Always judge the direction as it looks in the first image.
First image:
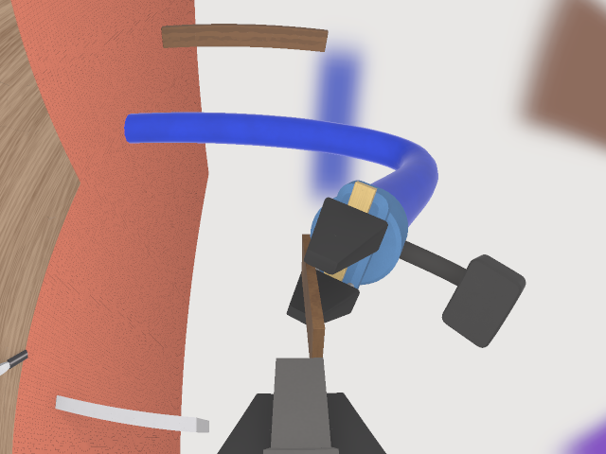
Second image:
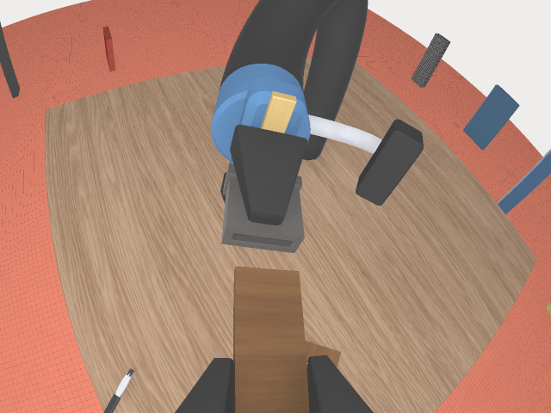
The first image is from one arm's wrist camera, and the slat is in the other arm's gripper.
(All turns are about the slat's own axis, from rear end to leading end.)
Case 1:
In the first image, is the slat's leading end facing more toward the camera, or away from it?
Toward
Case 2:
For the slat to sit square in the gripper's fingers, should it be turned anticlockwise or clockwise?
Clockwise
